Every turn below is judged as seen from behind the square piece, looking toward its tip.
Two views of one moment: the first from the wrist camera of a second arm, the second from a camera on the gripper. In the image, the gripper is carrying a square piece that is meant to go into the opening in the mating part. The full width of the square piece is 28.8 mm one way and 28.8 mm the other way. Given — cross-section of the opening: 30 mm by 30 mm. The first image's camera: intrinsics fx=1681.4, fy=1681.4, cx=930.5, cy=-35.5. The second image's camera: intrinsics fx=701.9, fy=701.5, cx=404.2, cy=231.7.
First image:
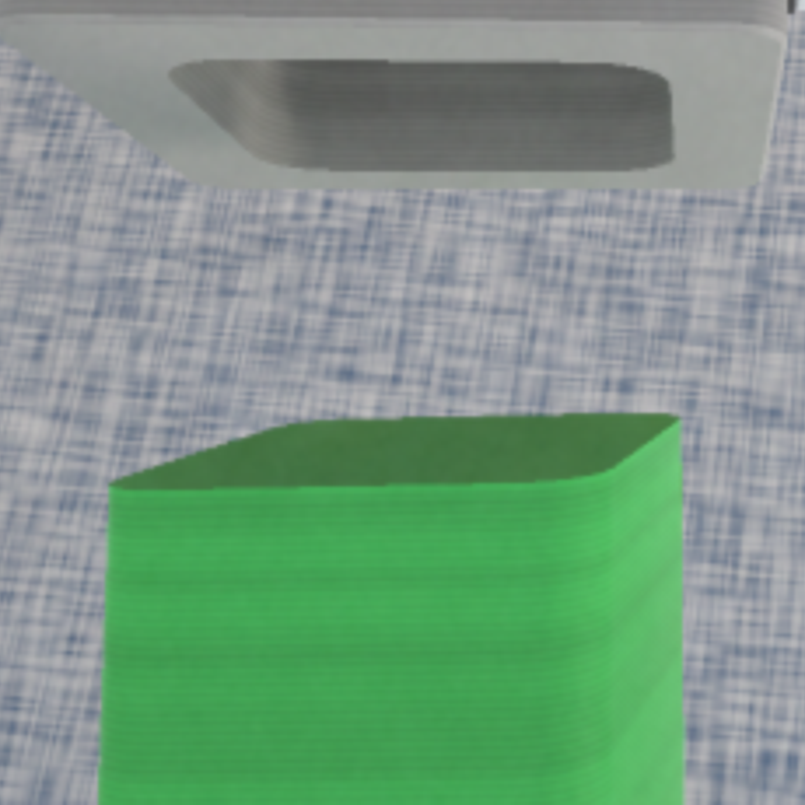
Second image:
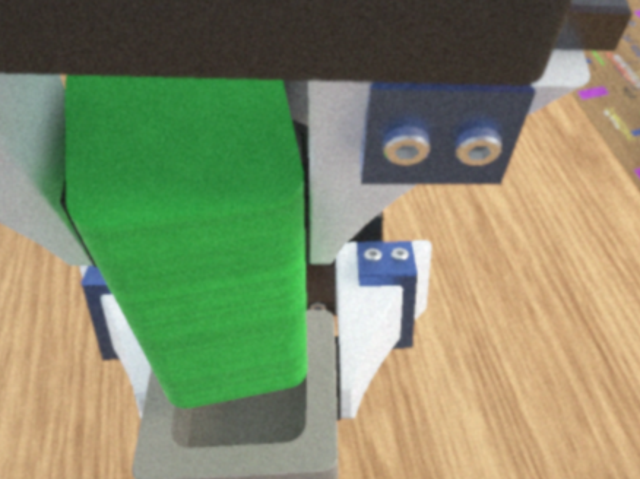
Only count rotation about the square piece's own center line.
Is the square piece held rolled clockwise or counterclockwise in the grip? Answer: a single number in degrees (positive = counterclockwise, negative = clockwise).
10
